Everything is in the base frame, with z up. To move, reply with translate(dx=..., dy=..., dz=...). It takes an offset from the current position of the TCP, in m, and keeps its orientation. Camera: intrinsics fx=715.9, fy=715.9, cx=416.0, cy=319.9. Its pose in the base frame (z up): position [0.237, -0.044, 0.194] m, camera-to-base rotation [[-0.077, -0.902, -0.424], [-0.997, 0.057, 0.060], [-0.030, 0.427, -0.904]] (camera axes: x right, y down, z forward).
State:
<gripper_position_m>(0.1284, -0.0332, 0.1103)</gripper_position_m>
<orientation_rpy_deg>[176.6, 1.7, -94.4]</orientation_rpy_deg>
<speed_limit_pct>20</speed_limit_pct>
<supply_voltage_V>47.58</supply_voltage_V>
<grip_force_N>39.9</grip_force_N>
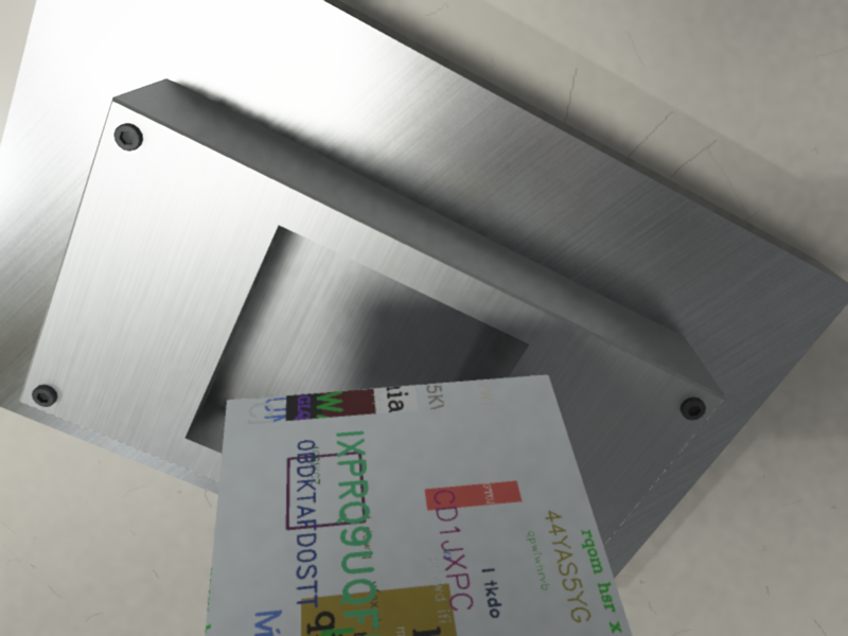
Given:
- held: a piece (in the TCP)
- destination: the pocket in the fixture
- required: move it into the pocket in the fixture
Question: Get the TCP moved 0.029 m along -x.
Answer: translate(dx=-0.0290, dy=0.0000, dz=0.0000)
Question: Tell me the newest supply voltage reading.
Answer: 47.58 V
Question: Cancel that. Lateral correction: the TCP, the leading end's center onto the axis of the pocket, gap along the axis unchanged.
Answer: translate(dx=0.0084, dy=0.0101, dz=0.0000)
